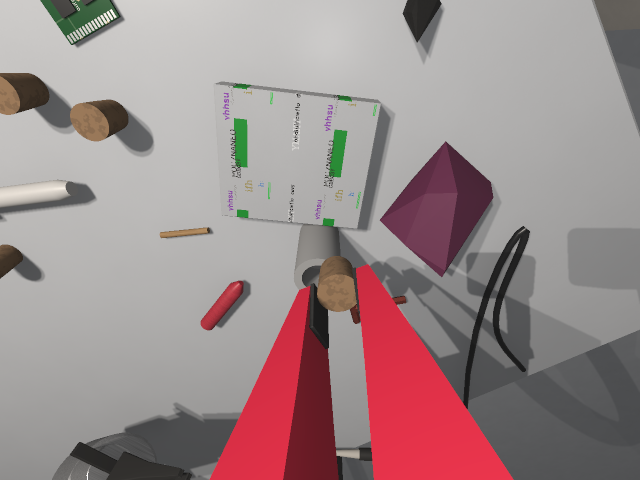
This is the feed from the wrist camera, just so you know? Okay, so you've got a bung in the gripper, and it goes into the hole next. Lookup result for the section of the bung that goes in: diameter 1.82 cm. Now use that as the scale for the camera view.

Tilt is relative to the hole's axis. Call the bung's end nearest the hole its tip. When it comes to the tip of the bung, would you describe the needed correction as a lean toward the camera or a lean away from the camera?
Toward
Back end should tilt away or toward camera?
away
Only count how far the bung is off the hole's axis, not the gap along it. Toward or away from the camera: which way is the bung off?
Toward the camera
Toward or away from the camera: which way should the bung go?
Away from the camera
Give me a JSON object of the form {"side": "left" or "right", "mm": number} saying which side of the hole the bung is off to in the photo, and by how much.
{"side": "right", "mm": 10.0}
